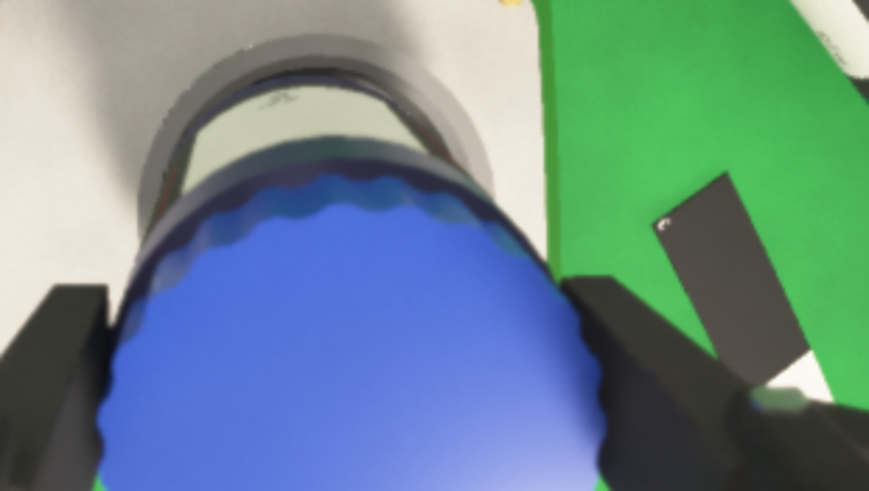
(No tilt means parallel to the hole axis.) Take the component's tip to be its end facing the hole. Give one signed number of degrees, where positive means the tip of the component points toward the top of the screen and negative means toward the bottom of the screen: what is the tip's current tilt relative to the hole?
6
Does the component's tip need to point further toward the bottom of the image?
Yes
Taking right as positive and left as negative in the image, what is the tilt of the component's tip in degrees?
3°
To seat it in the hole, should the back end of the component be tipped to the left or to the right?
right
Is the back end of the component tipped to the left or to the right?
left
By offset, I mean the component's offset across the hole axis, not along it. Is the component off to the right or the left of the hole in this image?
The left
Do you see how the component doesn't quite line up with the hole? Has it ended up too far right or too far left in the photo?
It's ended up too far left.
